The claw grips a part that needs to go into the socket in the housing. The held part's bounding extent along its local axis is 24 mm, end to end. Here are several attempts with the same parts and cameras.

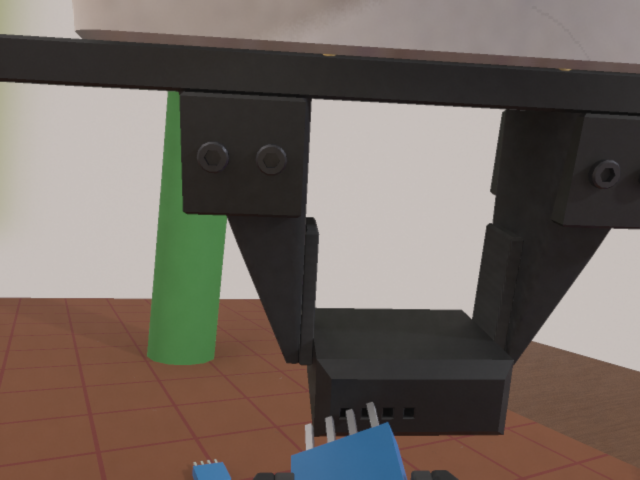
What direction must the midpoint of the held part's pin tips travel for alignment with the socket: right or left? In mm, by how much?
Right, 6.0 mm
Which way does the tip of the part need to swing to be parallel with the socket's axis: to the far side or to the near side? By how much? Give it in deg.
Far side, 8.4°
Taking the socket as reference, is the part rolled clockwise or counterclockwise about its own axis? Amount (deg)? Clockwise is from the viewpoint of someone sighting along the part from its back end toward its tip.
Counterclockwise, 24.0°
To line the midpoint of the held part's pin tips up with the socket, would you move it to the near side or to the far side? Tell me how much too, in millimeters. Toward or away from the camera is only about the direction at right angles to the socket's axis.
Far side, 1.8 mm
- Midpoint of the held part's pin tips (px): (339, 415)
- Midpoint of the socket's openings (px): (377, 413)

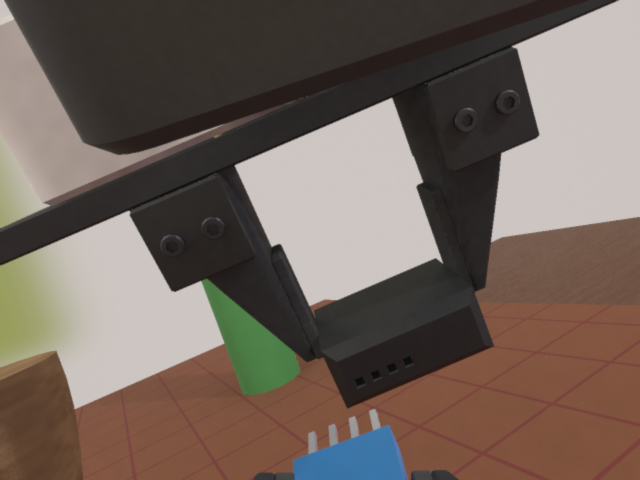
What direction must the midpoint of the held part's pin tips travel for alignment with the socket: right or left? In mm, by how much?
Right, 9.8 mm
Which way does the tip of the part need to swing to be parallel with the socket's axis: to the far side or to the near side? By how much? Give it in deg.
Far side, 2.8°
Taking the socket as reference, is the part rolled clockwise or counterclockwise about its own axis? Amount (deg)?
Clockwise, 0.7°
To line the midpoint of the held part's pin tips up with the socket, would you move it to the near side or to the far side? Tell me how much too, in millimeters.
Far side, 3.7 mm
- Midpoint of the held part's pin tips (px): (342, 423)
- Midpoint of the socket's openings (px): (384, 372)

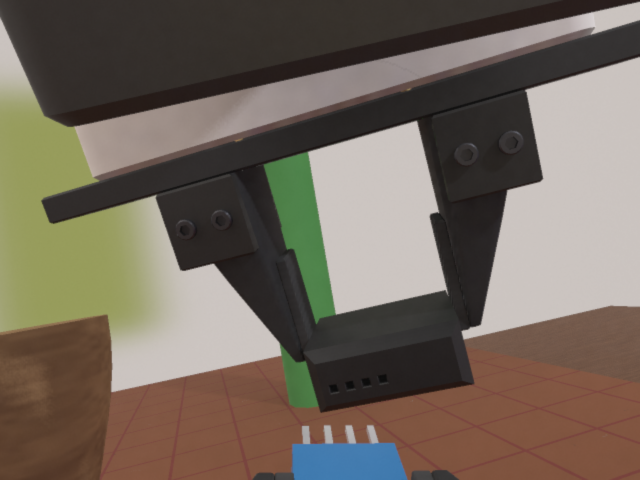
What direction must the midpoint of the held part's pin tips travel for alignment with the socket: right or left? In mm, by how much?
Right, 2.1 mm
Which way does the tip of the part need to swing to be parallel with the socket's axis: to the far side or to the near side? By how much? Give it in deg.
Far side, 1.8°
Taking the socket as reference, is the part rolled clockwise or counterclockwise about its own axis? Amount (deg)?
Clockwise, 18.0°
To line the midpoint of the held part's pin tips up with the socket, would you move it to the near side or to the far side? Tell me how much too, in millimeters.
Far side, 2.2 mm
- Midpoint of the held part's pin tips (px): (337, 428)
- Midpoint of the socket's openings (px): (357, 384)

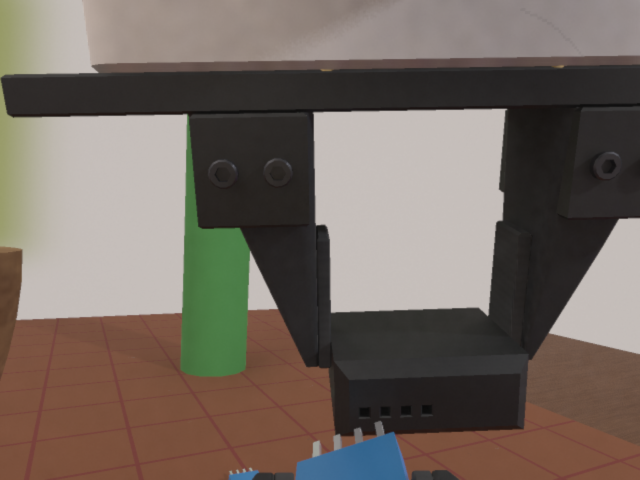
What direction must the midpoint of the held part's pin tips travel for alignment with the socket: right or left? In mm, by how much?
Right, 8.6 mm
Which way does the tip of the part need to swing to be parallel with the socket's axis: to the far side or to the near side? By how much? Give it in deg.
Near side, 3.6°
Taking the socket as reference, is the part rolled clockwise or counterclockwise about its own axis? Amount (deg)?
Counterclockwise, 17.9°
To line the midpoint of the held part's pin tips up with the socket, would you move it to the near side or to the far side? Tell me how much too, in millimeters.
Near side, 0.5 mm
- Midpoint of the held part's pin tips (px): (347, 434)
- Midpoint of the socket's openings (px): (395, 411)
